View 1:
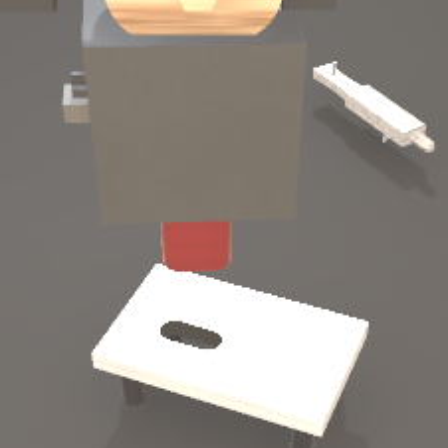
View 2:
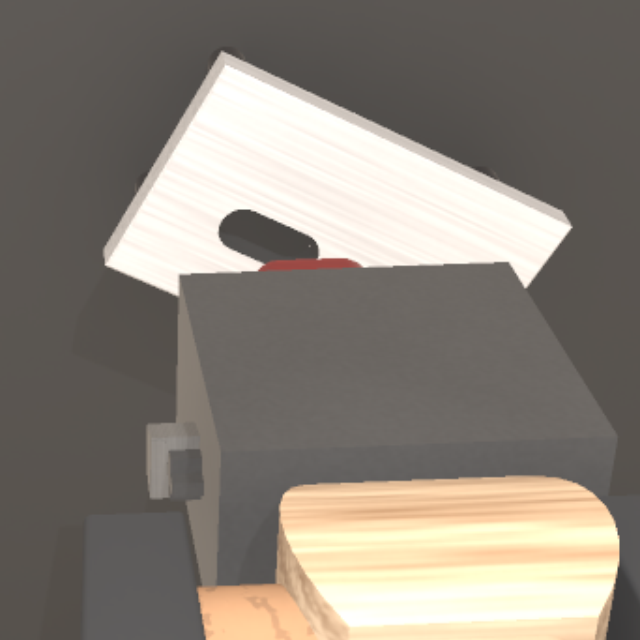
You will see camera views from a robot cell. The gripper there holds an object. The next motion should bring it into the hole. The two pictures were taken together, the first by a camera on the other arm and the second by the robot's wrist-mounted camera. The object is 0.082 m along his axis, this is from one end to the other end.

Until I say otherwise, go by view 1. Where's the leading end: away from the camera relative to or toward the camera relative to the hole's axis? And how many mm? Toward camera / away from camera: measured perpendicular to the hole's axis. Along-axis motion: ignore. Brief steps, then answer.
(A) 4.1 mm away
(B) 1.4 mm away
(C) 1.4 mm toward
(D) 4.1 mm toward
View 1: leading end at (197, 262), hole at (190, 335)
View 2: leading end at (308, 280), hole at (268, 241)
Let g be the gap along the axis, d the offset away from view 1's camera, and s the offset to the right in view 1
s ≈ 2.1 mm
In view 1 it looks 14.7 mm out along the axis: 0.72 g + 0.7 d - 0.01 s = 14.7
In view 2 it looks 5.6 mm out along the axis: 0.51 g - 0.82 d + 0.26 s = 5.6
Solving: g = 16.5 mm, d = 4.1 mm
Answer: A
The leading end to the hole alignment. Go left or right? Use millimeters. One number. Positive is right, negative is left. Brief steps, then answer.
Leading end at (197, 262), hole at (190, 335)
Gap along the axis ≈ 16.4 mm
Pushed straight in, it lands at (199, 321)
Its miss has a component of 9.7 px right
Scale that way ≈ 4.65 px/mm
Offset = 9.7 / 4.65 = 2.1 mm
Answer: -2.1
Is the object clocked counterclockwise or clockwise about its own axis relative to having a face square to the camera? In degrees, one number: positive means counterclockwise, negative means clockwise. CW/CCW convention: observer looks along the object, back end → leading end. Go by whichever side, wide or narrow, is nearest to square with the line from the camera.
3
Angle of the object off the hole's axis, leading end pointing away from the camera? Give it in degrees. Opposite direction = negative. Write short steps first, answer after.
If it were straight, the object would be seen about 50° from end-on
It's seen about 53° from end-on
Its back end leans 53 - 50 = 3° away from the camera, so its leading end points toward the camera
Answer: -3
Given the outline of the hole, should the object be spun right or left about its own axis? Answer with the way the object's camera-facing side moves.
left
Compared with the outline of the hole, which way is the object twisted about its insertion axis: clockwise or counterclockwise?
It's twisted counterclockwise.
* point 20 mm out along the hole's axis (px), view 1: (186, 262)
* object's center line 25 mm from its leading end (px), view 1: (194, 152)
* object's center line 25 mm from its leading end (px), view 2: (351, 394)
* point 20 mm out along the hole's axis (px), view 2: (292, 326)
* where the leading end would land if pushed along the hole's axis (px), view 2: (287, 213)
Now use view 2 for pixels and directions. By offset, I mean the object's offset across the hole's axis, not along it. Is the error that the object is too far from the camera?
No
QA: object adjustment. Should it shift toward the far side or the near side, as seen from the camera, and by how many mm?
Far side, 3.3 mm
